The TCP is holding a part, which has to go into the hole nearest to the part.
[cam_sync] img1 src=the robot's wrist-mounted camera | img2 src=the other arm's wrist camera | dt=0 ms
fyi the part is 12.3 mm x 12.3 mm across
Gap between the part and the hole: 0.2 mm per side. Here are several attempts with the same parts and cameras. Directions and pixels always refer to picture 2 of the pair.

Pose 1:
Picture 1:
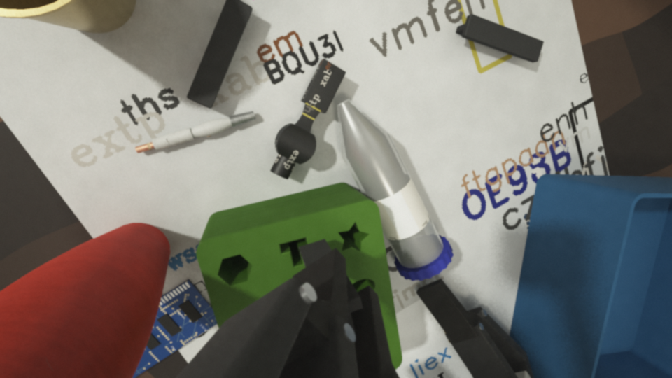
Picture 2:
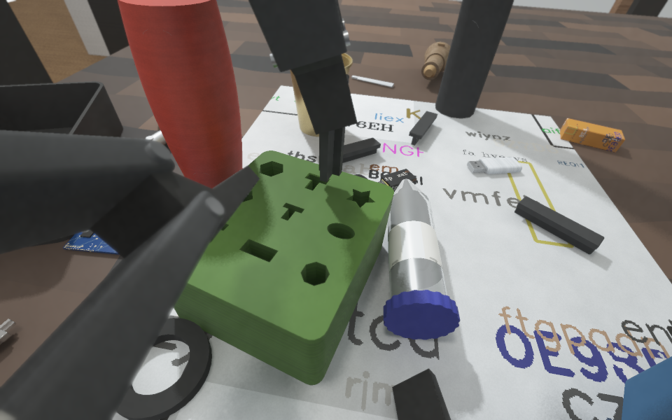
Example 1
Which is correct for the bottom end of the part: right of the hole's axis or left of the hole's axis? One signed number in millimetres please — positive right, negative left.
+7.3
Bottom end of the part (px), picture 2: (327, 176)
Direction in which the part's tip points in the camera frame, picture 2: [-0.05, 0.73, 0.69]
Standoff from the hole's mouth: 7.2 mm

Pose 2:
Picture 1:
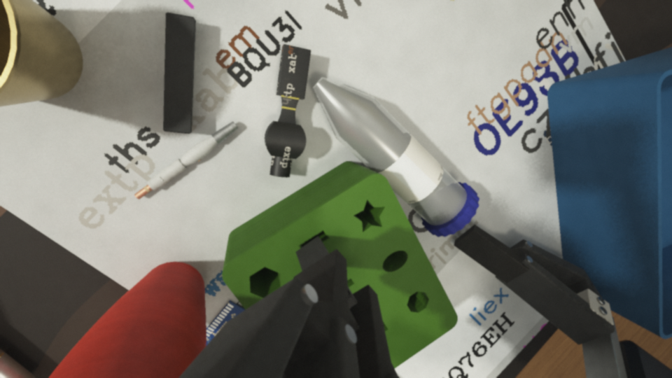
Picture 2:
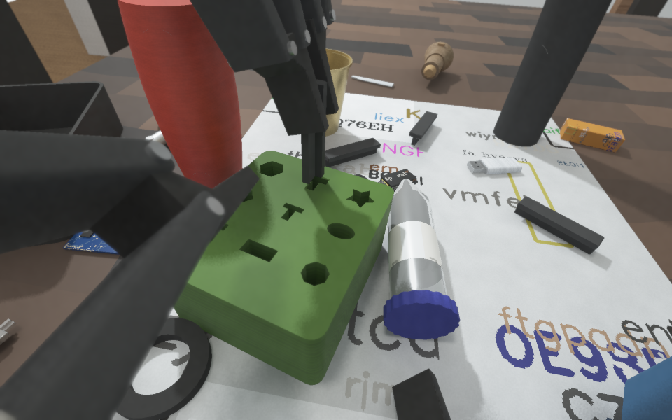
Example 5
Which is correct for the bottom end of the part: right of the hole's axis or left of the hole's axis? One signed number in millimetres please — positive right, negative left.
-2.3
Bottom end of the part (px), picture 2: (310, 178)
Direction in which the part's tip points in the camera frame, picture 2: [-0.05, 0.73, 0.69]
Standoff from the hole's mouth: 2.0 mm

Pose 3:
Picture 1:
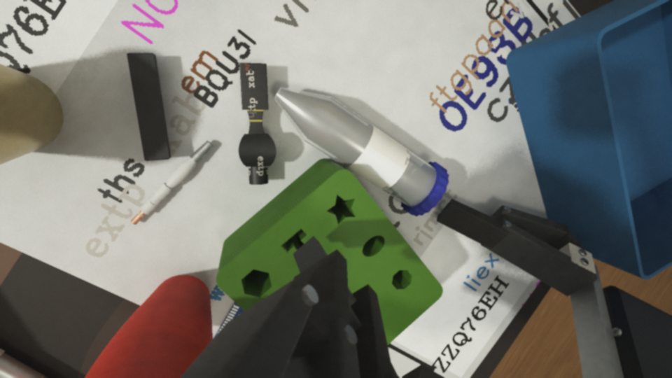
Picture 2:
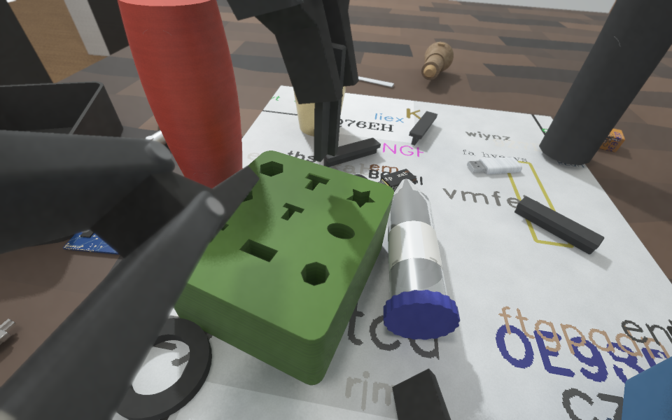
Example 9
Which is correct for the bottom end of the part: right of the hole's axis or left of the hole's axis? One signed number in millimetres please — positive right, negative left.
+4.2
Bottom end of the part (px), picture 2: (322, 155)
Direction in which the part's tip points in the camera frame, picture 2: [-0.06, 0.71, 0.70]
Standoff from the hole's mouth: 18.9 mm

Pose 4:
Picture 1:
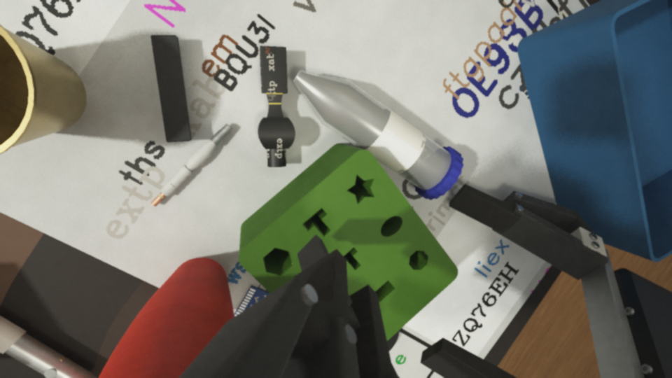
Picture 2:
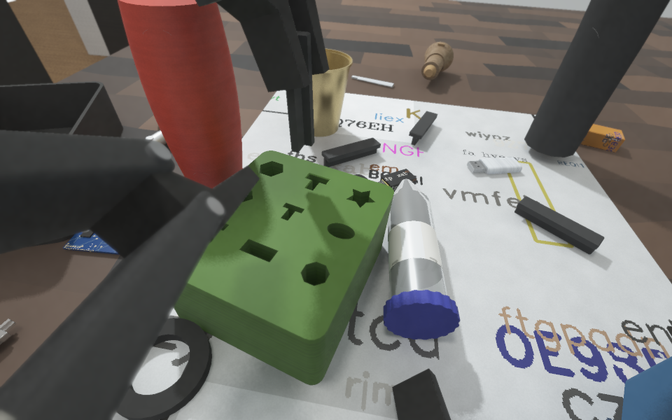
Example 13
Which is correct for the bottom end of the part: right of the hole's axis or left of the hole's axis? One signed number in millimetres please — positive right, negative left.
-7.7
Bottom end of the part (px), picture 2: (299, 147)
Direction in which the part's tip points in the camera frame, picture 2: [-0.01, 0.74, 0.68]
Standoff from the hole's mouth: 21.2 mm
